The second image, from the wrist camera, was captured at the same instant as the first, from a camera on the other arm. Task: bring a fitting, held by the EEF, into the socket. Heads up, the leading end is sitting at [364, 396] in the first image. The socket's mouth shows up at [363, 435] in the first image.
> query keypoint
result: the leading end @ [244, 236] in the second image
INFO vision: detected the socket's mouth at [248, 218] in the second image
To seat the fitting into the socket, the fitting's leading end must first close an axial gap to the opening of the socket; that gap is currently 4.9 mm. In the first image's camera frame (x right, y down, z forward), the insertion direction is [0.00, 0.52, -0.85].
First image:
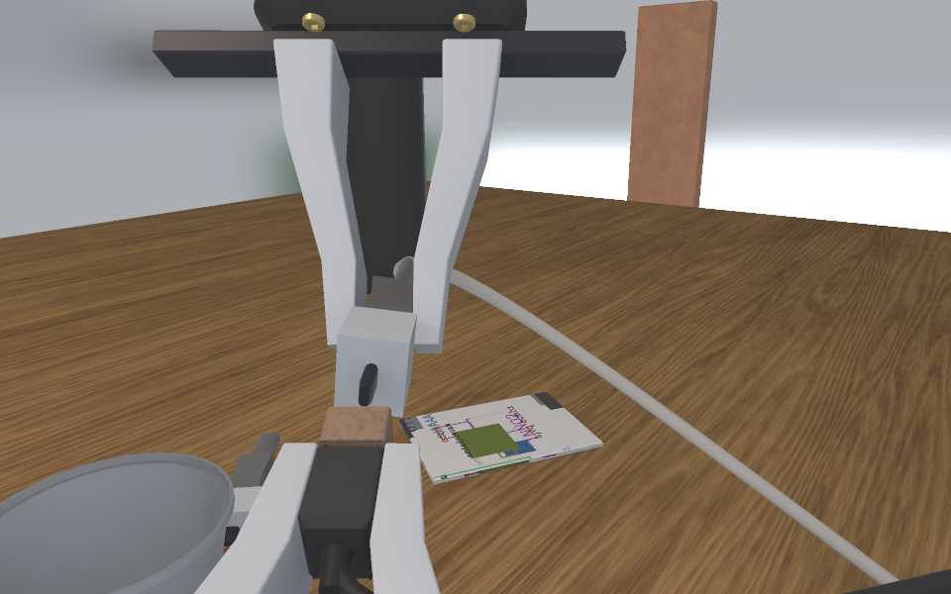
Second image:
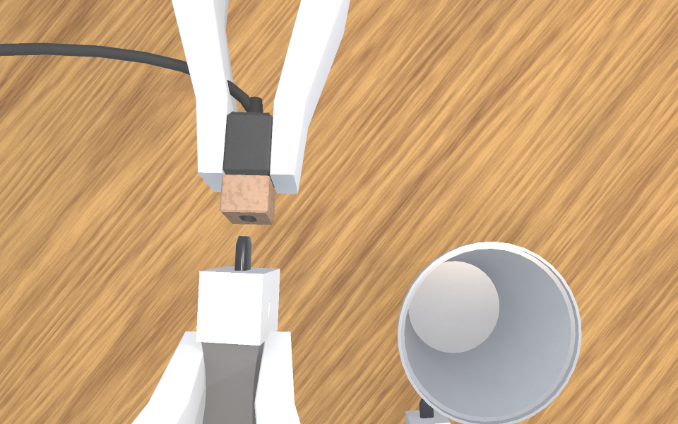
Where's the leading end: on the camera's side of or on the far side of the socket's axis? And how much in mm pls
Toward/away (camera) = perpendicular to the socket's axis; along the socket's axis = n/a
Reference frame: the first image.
camera's side, 4 mm
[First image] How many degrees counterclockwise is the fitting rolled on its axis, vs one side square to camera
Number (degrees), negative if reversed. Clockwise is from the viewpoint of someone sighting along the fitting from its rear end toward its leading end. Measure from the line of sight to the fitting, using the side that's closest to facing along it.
-13
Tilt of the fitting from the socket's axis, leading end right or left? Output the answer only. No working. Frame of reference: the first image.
left
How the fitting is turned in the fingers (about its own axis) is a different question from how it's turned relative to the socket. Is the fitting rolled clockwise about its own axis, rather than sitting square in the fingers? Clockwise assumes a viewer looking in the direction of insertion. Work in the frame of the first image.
no
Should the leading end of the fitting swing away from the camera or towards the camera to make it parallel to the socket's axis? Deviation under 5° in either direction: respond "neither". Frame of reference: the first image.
away
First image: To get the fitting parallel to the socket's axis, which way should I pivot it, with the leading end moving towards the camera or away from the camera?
away
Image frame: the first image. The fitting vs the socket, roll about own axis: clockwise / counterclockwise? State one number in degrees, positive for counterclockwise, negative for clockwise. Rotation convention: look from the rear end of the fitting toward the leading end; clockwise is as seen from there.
7
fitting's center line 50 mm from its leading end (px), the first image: [399, 295]
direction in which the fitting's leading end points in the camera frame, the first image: [-0.01, 0.36, -0.93]
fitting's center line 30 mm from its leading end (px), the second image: [237, 374]
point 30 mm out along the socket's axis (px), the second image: [239, 354]
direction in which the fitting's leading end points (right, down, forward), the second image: [0.04, -1.00, 0.05]
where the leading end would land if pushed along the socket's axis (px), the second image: [245, 214]
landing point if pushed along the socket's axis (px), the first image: [359, 415]
